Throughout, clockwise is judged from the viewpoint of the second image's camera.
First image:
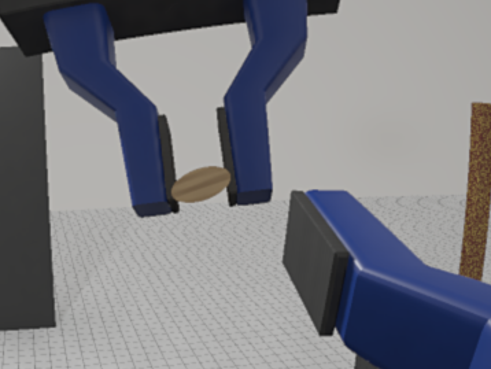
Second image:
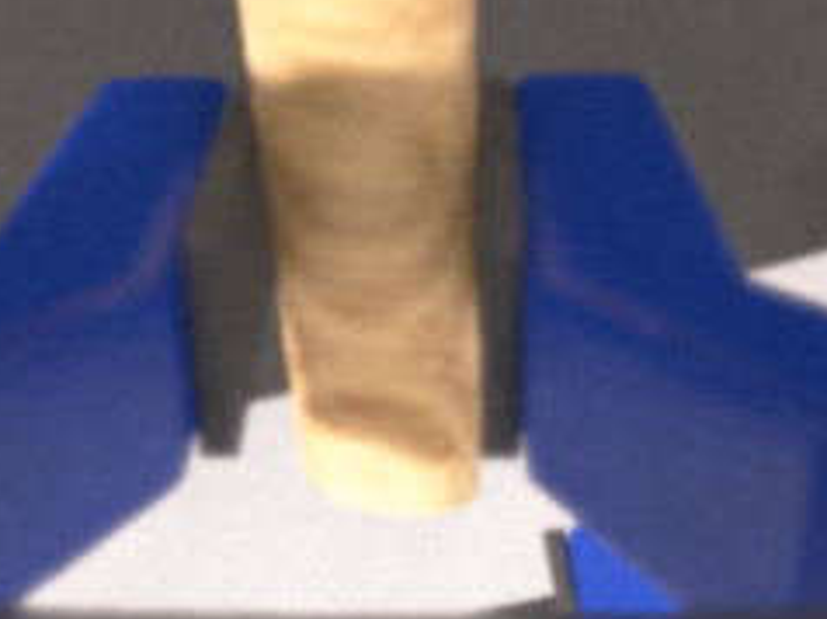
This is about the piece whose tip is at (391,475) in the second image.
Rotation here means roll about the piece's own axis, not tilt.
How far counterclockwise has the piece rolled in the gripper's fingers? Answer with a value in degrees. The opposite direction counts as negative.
-13
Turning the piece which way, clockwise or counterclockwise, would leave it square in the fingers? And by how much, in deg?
counterclockwise, 13°
